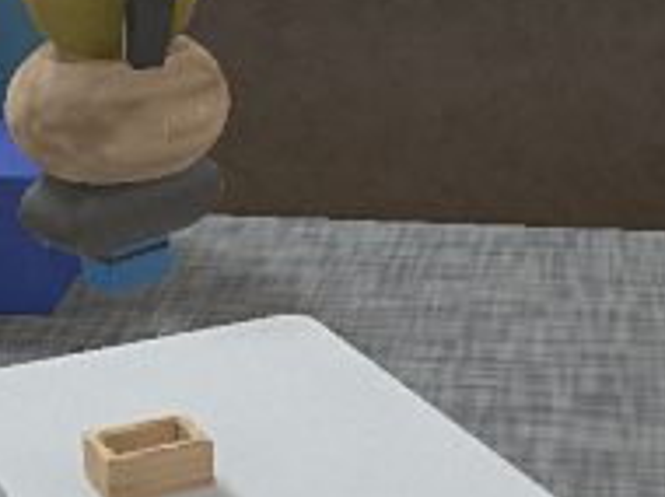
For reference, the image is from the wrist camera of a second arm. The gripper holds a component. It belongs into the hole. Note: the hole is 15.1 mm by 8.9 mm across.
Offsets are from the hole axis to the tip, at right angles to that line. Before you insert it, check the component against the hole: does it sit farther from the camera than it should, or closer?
Farther
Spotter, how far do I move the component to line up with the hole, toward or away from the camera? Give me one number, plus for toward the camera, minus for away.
+5 mm
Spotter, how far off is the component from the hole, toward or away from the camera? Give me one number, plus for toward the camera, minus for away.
-5 mm
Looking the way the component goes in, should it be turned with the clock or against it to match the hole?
With it
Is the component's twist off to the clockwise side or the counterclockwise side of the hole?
counterclockwise
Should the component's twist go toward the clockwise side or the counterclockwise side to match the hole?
clockwise
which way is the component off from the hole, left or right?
left
